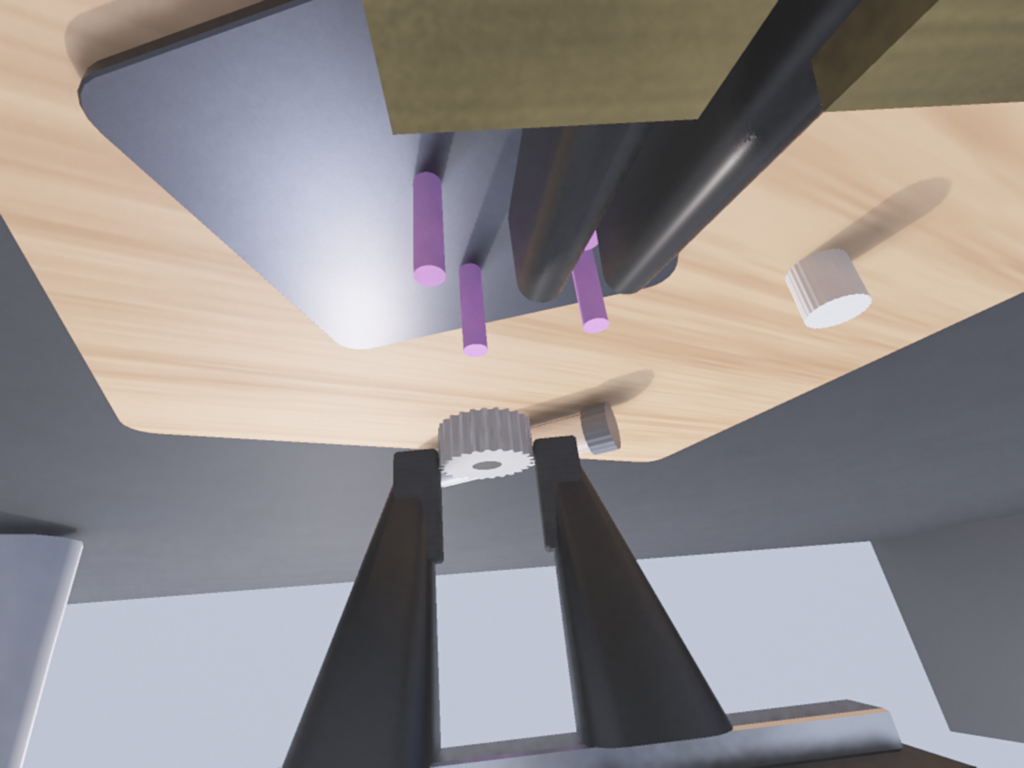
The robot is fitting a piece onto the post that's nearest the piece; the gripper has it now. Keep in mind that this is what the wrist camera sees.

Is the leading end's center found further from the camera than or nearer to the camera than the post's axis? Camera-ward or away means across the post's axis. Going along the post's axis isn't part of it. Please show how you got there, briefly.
Leading end at [484, 426], post at [475, 350]
Gap along the axis ≈ 23.1 mm
Pushed straight on, it lands at [477, 341]
Its miss has a component of 8.8 px nearer to the camera
Scale that way ≈ 2.02 px/mm
Offset = 8.8 / 2.02 = 4.4 mm
=> nearer
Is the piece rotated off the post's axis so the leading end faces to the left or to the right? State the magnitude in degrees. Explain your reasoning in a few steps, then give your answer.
Leading end at [484, 426]
10 mm back along its center line: [487, 467]
If it were straight, that would be at [487, 467]
The difference has a component of 0.0 px to the right
At about 4.48 px/mm, that's 0.0 / 4.48 = 0.0 mm
Its tail end leans asin(0.0 / 10) = 0° that way
=> 0°
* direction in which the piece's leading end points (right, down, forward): [-0.10, -0.89, 0.45]
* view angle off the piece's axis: 68°
